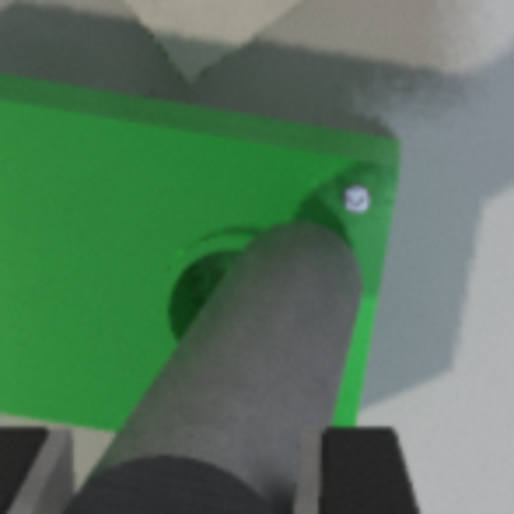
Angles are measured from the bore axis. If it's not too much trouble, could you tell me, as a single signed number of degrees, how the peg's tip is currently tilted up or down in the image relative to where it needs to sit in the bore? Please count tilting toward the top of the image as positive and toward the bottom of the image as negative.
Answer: -2°
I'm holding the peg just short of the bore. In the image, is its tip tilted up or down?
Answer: Down
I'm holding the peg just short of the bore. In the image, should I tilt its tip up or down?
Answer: Up
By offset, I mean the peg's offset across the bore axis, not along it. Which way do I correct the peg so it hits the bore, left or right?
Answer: left
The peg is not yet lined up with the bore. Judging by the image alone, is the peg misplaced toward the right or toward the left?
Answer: Toward the right
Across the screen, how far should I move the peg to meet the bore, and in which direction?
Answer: 10 mm to the left
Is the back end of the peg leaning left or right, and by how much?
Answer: Left, 2°
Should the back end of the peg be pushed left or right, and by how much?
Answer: Right, 2°
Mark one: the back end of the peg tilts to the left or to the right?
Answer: left
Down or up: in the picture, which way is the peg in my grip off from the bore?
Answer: up
